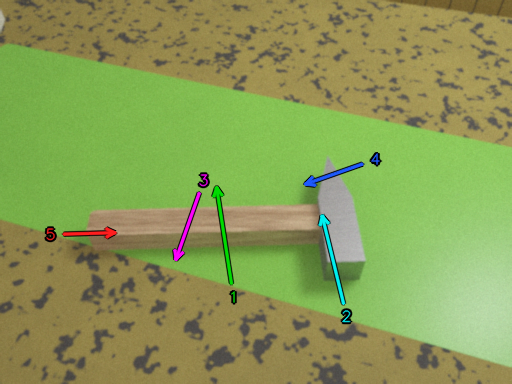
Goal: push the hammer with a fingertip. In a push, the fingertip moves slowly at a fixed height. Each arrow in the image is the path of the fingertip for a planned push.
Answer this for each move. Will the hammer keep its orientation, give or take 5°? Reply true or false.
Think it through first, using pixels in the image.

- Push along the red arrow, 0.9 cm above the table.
Center of mass: (322, 224)
Path: (64, 234) to (114, 232)
Looking along the push, its line passes 0.1 cm left of the center of mass.
That leaves almost no lever to turn it.
Answer: true
